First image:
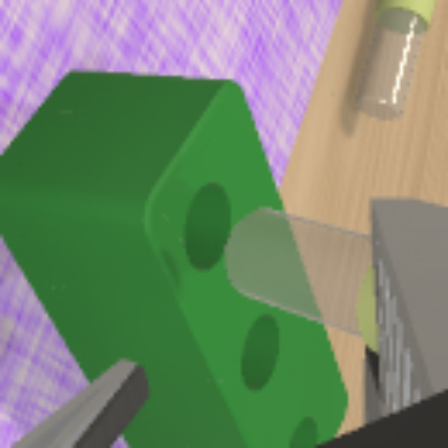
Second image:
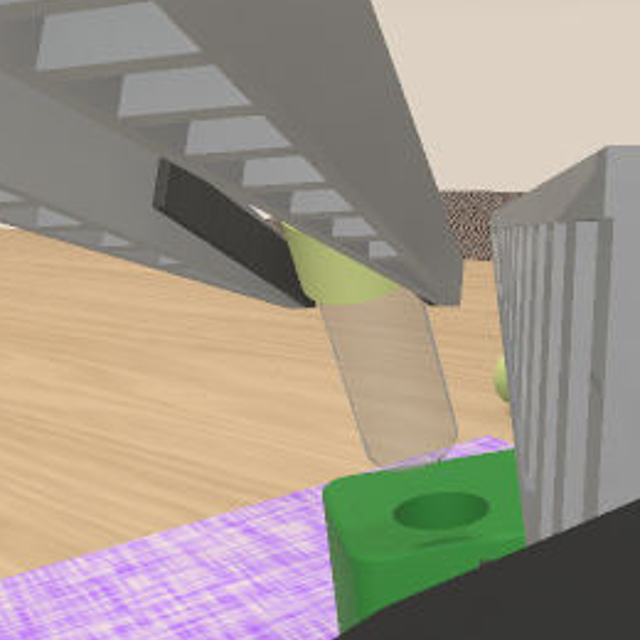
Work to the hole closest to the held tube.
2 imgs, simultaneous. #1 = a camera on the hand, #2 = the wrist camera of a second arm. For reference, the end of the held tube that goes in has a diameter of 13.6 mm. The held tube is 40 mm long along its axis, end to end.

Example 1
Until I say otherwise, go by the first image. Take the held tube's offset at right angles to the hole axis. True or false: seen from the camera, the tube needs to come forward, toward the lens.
False

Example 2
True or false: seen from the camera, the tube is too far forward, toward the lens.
True

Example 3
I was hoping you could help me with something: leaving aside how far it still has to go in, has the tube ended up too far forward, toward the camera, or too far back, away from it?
forward

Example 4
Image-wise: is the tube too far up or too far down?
Too far down

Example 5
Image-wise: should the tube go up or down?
Up

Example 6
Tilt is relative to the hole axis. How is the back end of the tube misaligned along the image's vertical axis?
Tilted down

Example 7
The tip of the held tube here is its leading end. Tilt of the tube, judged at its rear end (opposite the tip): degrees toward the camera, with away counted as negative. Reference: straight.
20°

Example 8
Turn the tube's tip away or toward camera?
toward

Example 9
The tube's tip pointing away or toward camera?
away
